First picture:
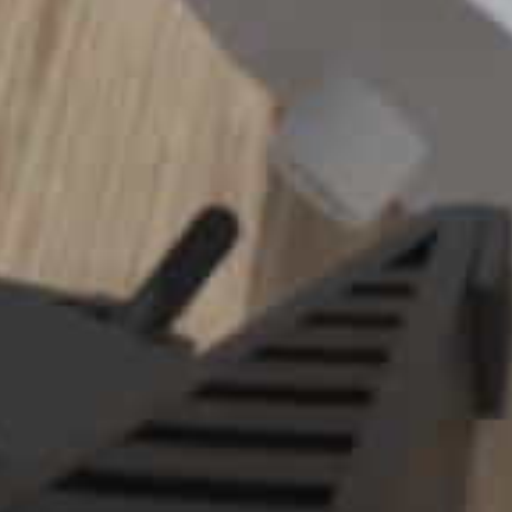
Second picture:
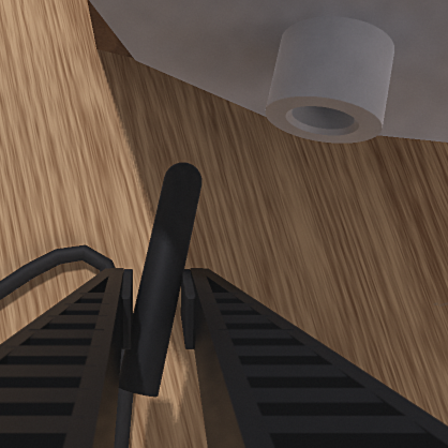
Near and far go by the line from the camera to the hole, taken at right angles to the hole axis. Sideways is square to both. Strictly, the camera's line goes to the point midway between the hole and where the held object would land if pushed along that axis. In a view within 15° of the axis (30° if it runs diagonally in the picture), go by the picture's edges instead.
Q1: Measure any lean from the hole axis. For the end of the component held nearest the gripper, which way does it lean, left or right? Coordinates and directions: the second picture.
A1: right
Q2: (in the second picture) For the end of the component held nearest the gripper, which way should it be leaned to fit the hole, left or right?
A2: left
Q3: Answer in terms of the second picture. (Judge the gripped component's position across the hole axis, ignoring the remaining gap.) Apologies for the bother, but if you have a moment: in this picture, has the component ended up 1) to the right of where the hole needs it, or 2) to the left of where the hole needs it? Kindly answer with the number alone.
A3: 2
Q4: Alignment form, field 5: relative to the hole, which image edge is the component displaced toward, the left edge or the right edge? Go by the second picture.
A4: Left edge
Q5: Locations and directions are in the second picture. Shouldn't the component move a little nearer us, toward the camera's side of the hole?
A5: Yes
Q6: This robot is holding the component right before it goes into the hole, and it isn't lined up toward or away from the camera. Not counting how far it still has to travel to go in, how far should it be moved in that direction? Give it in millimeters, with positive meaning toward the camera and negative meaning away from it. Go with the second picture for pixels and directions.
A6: +24.4 mm
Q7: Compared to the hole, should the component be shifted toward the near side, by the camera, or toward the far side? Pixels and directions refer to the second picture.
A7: Toward the near side, 24.4 mm.
